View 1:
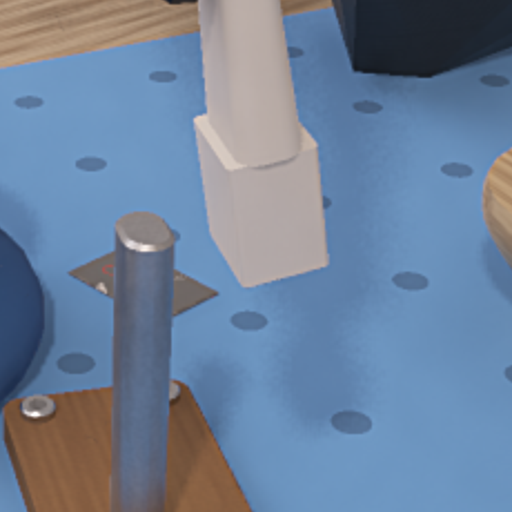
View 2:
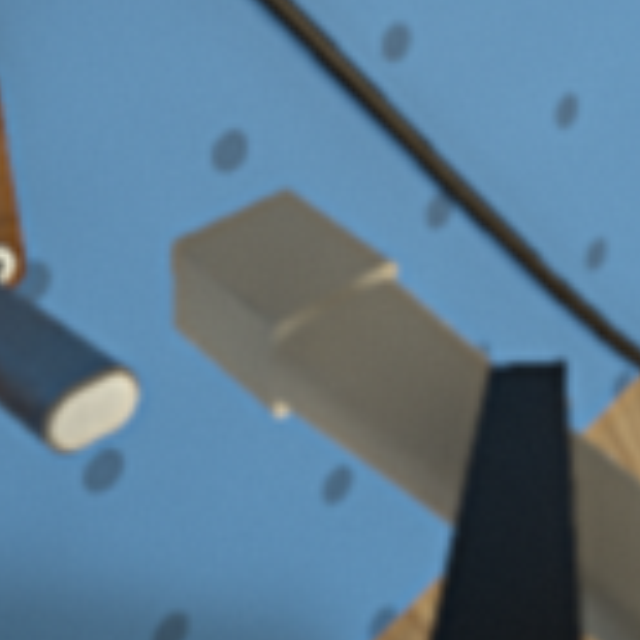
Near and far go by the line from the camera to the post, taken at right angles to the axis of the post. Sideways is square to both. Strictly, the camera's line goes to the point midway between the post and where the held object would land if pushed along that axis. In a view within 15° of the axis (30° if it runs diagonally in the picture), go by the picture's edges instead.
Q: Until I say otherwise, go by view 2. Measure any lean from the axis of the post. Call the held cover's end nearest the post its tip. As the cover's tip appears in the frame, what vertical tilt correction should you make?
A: Tip tilted down
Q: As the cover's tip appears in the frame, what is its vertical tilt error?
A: Tip tilted up
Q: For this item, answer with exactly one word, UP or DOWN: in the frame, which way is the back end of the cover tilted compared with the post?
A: DOWN
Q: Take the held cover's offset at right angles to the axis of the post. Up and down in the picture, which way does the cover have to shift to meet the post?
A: Down
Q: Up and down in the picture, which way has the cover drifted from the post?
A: Up
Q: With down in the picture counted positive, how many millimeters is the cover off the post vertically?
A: -19.4 mm
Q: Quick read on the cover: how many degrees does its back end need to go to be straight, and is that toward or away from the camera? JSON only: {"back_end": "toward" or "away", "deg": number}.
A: {"back_end": "toward", "deg": 8}
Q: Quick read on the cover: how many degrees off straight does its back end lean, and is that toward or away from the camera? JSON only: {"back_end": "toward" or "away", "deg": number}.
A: {"back_end": "away", "deg": 8}
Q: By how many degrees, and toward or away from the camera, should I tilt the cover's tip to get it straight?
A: 8 degrees, away from the camera.
